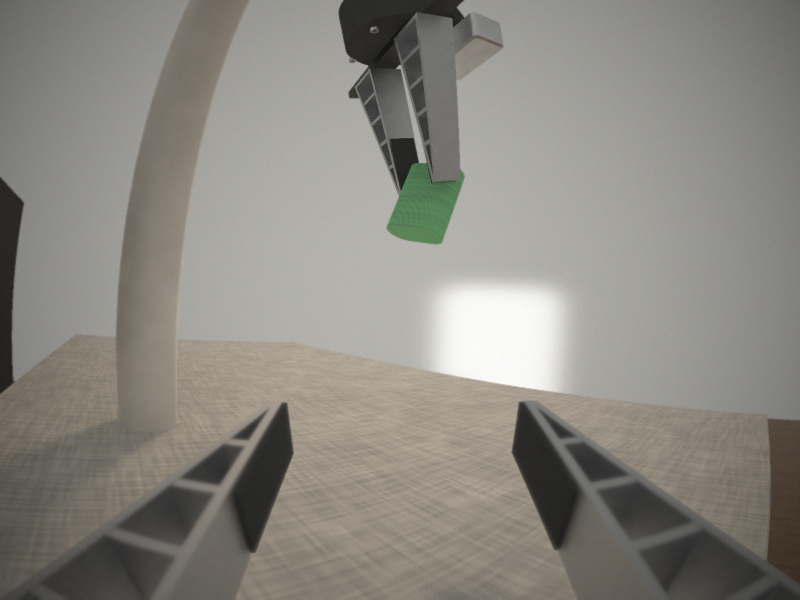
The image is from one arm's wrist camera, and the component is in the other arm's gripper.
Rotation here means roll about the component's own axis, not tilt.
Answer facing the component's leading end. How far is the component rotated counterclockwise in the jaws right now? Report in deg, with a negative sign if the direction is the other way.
-31
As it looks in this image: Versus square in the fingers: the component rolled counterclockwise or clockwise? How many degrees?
clockwise, 31°
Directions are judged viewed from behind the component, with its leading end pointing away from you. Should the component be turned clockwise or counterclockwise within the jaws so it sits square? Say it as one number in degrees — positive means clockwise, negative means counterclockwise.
31
